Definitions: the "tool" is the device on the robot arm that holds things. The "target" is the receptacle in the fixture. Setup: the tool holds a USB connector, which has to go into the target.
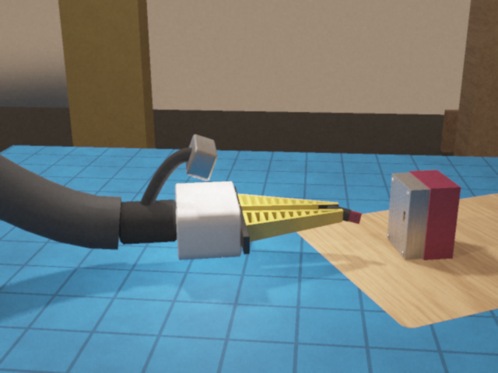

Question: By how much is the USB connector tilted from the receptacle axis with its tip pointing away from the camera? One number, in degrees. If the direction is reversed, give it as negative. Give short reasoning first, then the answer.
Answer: If it were straight, the USB connector would be seen about 73° from end-on
It's seen about 91° from end-on
Its back end leans 91 - 73 = 18° away from the camera, so its tip points toward the camera
Answer: -18
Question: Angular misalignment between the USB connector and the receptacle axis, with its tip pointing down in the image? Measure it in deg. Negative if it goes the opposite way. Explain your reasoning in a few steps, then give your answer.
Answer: Tip at [360, 218]
10 mm back along its center line: [351, 216]
If it were straight, that would be at [351, 219]
The difference has a component of 2.9 px up in the image
At about 0.93 px/mm, that's 2.9 / 0.93 = 3.1 mm
Its back end leans asin(3.1 / 10) = 18° that way, so its tip points down in the image
Answer: 18
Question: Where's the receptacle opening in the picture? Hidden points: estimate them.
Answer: [404, 216]
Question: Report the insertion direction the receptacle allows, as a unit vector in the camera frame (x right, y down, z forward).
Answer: [0.99, -0.04, 0.11]
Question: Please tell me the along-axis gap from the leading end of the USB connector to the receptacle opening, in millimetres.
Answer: 46.0
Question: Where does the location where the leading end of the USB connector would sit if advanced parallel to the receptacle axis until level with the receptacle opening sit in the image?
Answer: [401, 216]
